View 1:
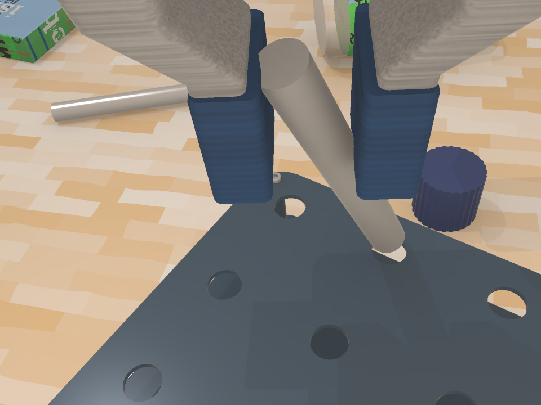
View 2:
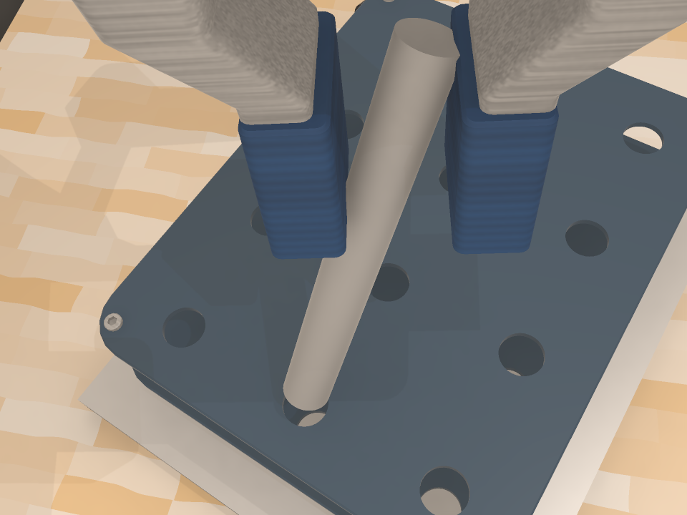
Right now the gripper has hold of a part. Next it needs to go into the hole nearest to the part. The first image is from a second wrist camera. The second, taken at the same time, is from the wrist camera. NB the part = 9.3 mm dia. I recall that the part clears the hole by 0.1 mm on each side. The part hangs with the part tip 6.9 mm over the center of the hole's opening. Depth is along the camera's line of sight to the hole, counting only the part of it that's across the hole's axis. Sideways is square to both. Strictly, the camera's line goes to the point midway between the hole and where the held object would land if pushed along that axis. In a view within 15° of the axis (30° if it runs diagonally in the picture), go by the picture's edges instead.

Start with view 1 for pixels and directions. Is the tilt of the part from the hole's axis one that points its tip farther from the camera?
Yes
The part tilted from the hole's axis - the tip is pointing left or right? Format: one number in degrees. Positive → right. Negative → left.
13.7
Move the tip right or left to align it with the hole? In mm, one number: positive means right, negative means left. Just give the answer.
0.9
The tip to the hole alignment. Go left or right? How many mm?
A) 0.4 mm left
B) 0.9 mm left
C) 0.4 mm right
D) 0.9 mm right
D
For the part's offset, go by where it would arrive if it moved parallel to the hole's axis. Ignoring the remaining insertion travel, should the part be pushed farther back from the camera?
Yes.
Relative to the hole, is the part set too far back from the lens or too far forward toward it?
Too far forward toward the lens, 0.8 mm.
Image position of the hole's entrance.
[389, 250]
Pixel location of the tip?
[387, 236]
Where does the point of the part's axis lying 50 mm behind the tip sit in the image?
[332, 147]
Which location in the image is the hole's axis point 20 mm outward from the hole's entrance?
[394, 201]
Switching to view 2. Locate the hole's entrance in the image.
[305, 403]
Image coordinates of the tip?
[306, 390]
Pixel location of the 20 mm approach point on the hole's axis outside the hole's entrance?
[292, 370]
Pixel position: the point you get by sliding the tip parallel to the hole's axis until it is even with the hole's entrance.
[310, 400]
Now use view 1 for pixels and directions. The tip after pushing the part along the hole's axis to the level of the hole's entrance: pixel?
[385, 251]
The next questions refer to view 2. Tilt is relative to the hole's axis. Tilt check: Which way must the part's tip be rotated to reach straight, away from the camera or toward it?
The tip must be rotated 9.4° away from the camera.
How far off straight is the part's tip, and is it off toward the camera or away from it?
9.4°, toward the camera
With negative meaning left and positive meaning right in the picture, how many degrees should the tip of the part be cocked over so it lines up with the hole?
22.5°
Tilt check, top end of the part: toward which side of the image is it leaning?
Right
